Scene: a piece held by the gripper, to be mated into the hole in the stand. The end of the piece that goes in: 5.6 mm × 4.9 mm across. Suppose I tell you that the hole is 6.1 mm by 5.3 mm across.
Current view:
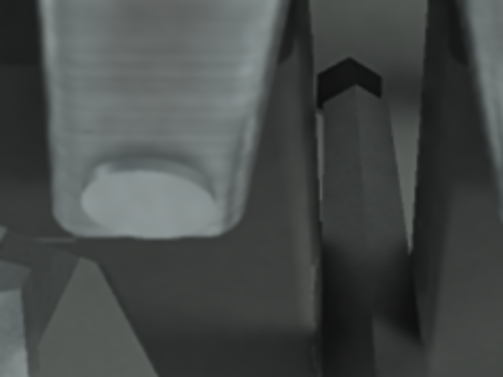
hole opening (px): (348, 94)
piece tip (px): (355, 120)
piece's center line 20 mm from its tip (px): (361, 204)
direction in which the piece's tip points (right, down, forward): [-0.05, -0.45, 0.89]
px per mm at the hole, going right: 12.4
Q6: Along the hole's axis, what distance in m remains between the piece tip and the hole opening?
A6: Hard to tell from nearly end-on: roughly 0.004 to 0.018 m. A look from the side would settle it.
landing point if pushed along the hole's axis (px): (355, 93)
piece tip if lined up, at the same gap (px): (347, 122)
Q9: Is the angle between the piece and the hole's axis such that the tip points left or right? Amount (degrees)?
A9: 1.1° left
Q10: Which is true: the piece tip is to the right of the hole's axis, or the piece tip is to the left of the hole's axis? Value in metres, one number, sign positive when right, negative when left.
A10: 0.001
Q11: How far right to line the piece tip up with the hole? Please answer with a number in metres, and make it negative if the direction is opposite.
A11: -0.001
